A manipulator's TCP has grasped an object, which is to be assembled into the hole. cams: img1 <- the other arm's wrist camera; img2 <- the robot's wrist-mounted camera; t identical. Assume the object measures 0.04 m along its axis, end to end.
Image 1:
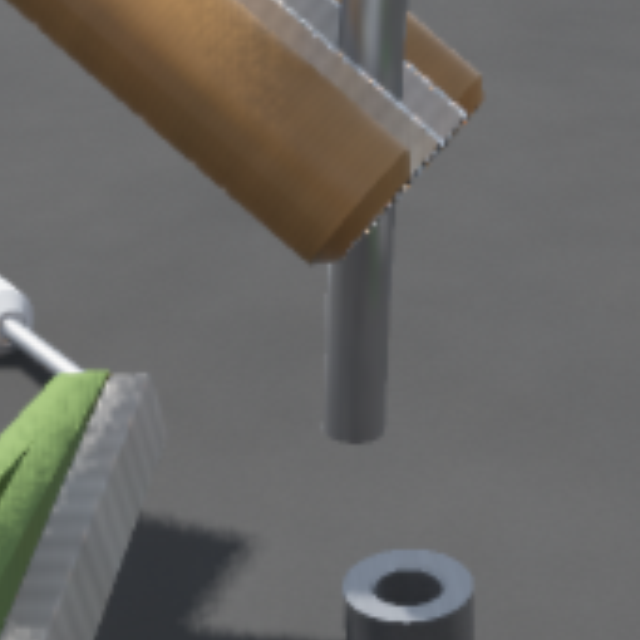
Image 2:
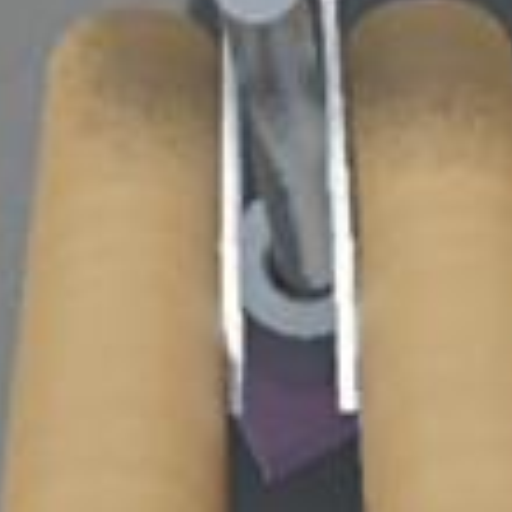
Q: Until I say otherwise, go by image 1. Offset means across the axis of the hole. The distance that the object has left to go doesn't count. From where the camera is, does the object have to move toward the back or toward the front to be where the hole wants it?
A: front

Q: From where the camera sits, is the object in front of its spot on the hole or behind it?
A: behind

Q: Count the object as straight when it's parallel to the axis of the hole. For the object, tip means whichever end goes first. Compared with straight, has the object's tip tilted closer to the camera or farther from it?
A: Closer to the camera.

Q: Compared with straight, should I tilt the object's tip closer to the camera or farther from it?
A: Farther from the camera.

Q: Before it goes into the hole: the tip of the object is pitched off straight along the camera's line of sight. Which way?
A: Toward the lens

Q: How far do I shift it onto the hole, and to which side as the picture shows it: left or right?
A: 3.8 mm to the right

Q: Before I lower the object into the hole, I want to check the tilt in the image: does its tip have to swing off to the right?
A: Yes

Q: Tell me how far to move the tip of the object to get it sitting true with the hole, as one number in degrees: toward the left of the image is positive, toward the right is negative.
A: -4°

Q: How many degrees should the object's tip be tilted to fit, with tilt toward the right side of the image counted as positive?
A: 4°
